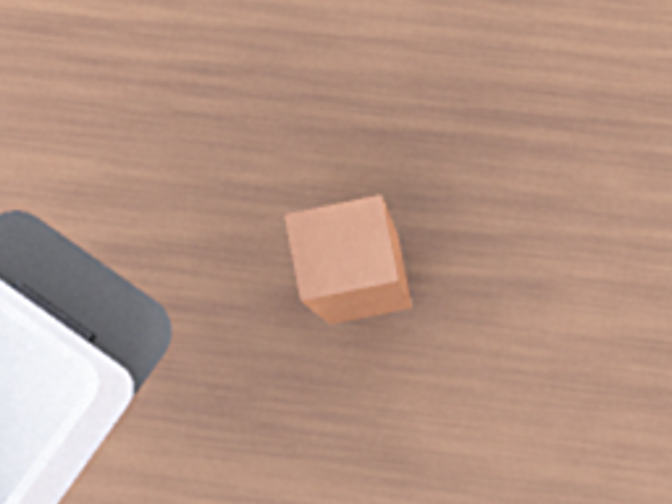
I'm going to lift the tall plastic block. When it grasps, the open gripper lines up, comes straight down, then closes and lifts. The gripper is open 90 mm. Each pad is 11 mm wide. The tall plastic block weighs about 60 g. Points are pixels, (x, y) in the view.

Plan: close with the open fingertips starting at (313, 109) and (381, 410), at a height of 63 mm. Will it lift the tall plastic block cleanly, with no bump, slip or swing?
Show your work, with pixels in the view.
Way in: clear.
The fingers overlap it by 42 mm from their tips.
Width at the pads: 23 mm
Once gripped, the pads press on it head-on.
Weight: about 60 g
Center of mass: (353, 265), 1 mm horizontally from the middle of where it's gripped
The pads can hold that.
Answer: Yes.
